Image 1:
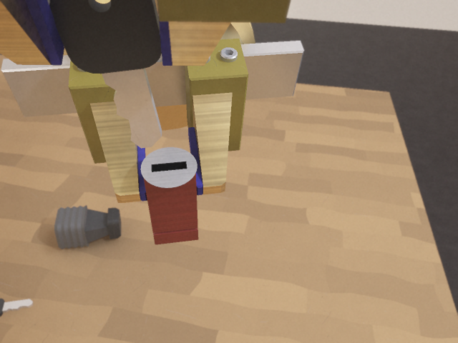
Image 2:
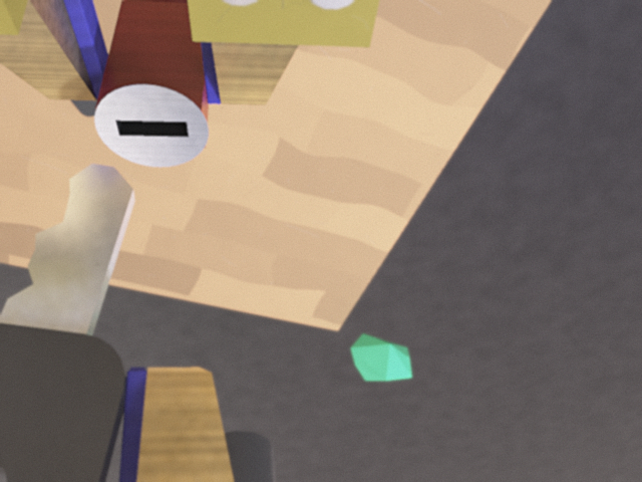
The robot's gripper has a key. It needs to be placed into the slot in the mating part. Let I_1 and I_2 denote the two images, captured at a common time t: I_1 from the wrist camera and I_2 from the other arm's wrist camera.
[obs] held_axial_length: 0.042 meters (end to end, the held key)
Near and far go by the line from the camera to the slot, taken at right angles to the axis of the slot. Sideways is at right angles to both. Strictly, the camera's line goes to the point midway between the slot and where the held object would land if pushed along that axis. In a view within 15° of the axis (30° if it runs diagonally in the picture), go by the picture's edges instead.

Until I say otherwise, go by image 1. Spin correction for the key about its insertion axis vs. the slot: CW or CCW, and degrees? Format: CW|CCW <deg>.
CCW 5

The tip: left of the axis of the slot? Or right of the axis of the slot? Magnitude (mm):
Left, 5.0 mm
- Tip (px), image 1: [146, 144]
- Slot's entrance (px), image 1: [169, 166]
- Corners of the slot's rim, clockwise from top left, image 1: [151, 164], [186, 161], [187, 168], [151, 172]
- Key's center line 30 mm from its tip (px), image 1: [113, 36]
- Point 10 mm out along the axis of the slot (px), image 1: [166, 138]
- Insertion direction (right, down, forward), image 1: [-0.02, 0.68, 0.73]
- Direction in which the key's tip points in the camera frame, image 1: [0.09, 0.67, 0.74]
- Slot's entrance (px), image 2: [152, 128]
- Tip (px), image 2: [104, 171]
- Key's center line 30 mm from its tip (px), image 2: [19, 401]
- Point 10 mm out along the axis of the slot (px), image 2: [144, 184]
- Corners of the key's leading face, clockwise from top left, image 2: [92, 163], [114, 166], [115, 179], [94, 176]
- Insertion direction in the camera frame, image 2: [-0.05, -0.80, 0.59]
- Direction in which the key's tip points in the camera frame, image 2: [0.06, -0.80, 0.60]
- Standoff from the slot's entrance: 8.3 mm
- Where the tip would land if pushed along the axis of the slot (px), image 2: [114, 125]
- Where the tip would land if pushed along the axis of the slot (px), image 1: [150, 167]

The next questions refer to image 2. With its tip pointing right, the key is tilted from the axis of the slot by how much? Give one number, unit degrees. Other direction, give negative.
6

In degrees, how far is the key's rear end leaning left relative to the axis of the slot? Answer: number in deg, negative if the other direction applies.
6
